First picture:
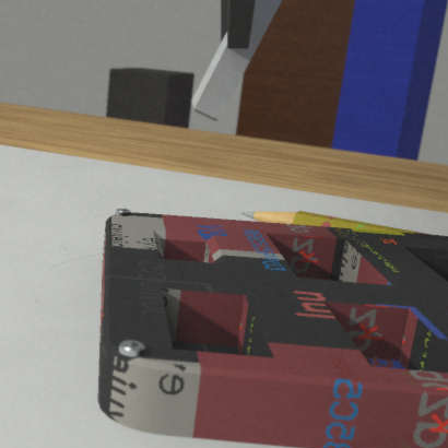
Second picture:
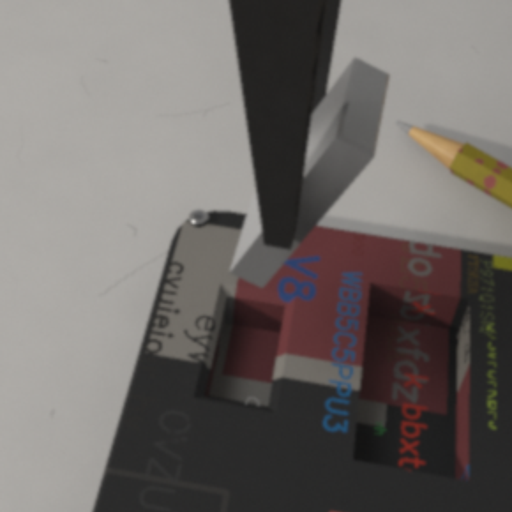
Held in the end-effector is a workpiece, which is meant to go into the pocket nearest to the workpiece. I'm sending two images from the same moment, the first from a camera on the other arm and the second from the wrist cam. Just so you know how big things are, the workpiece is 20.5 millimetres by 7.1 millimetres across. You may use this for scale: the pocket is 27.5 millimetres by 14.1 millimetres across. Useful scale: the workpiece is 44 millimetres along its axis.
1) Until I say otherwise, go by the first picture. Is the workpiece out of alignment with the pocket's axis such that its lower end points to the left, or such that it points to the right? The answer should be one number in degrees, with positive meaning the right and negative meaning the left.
-21.1
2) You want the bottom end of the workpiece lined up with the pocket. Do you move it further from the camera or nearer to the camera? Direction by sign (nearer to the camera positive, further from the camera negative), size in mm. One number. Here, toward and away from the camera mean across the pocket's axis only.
-1.6
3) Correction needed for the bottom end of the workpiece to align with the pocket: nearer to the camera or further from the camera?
Further
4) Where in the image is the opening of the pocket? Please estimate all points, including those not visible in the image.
(187, 246)
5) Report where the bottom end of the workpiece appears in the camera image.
(203, 112)
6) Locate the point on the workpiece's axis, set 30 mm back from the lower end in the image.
(257, 7)
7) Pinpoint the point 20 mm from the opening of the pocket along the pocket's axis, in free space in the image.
(195, 177)
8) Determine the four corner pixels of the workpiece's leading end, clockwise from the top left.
(192, 104), (210, 112), (215, 121), (195, 111)
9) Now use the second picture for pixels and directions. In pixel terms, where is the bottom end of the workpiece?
(256, 241)
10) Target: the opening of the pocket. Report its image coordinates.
(246, 344)
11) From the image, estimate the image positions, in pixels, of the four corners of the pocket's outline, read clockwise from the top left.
(227, 290), (286, 300), (268, 402), (204, 391)
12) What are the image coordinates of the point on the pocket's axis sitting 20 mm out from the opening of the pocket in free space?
(252, 291)
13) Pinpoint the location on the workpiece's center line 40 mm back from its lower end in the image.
(353, 118)
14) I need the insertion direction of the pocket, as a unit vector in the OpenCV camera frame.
[-0.05, 0.70, 0.71]
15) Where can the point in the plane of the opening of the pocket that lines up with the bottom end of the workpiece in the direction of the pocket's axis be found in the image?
(245, 350)
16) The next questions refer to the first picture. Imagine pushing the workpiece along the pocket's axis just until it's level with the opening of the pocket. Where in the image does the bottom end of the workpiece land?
(187, 247)
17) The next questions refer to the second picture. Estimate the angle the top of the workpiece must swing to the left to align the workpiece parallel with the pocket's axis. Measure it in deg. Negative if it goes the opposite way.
20.9
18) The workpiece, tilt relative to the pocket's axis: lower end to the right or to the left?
Left
